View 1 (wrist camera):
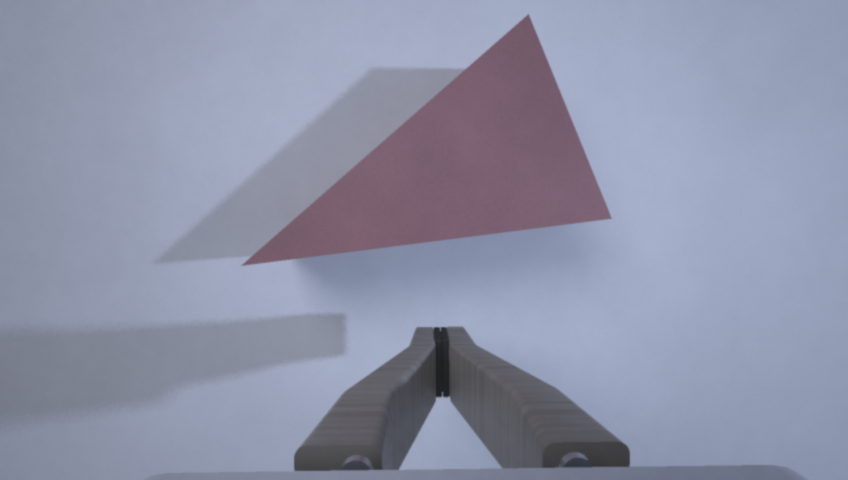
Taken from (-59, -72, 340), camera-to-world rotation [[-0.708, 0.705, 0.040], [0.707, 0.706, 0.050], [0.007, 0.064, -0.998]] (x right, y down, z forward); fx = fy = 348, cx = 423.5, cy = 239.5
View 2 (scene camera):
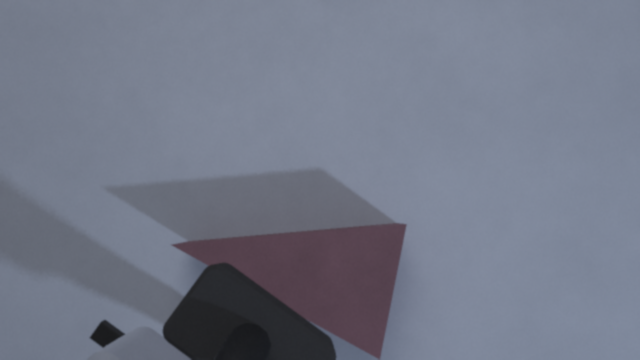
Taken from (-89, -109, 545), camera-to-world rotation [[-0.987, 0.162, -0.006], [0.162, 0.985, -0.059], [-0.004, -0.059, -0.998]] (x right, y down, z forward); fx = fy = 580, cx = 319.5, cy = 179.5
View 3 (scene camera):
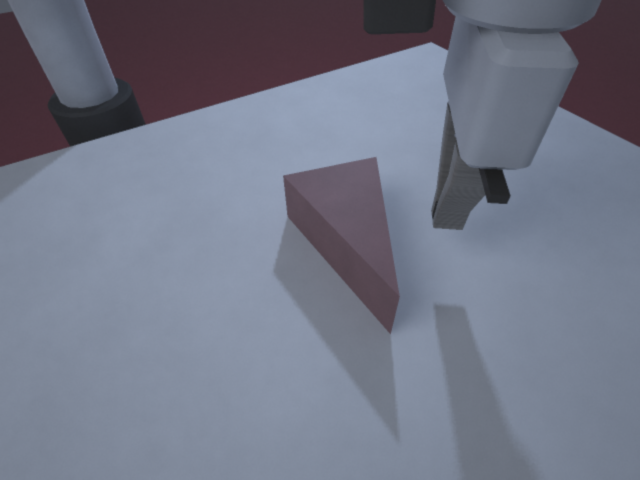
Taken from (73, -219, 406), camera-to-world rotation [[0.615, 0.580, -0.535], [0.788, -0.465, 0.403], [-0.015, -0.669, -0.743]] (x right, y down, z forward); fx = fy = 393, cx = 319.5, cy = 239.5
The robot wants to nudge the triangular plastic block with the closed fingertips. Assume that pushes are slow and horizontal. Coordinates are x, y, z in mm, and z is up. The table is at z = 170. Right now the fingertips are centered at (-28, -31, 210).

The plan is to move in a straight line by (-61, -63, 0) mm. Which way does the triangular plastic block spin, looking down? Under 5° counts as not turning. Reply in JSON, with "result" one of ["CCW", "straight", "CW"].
{"result": "CW"}

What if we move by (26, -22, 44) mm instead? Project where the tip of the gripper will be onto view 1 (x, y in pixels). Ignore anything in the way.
(318, 430)

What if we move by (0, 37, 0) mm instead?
(507, 418)

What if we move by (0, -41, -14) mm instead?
(368, 271)

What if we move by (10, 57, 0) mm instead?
(523, 471)
